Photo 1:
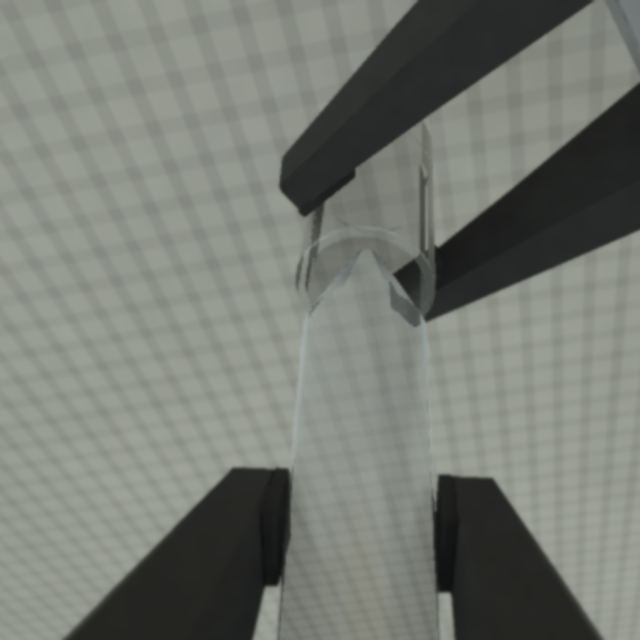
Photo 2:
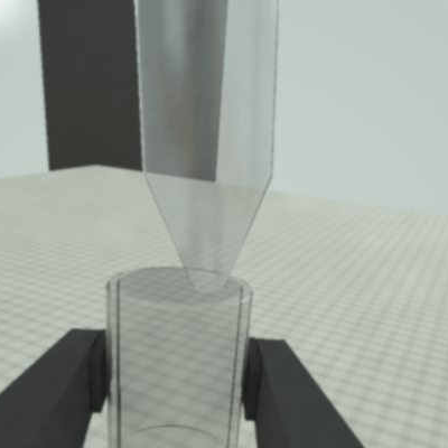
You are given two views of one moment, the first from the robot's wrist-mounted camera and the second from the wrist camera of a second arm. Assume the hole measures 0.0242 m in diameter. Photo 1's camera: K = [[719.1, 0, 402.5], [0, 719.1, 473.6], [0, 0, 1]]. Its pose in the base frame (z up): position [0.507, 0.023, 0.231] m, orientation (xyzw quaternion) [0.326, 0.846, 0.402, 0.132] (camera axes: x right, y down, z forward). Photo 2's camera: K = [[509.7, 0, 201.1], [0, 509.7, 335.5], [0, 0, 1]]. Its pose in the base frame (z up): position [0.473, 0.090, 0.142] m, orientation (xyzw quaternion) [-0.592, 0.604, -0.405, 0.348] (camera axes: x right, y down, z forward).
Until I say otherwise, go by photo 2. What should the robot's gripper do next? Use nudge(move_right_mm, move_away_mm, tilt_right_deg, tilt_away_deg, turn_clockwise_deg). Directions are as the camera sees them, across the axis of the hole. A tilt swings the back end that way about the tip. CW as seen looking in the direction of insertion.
nudge(-5.4, 4.8, 4, -1, 0)
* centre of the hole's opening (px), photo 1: (365, 288)
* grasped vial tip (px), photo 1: (366, 261)
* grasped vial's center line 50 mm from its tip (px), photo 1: (362, 476)
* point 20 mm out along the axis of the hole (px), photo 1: (360, 357)
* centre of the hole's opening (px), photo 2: (180, 284)
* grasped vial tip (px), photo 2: (208, 289)
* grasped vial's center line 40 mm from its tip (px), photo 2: (207, 39)
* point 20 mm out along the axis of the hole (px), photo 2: (185, 175)
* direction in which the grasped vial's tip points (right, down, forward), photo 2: [0.01, 0.93, 0.36]
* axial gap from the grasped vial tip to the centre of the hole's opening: 1 mm
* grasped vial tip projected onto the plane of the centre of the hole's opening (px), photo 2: (208, 293)
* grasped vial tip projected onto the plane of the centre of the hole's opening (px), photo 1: (366, 258)
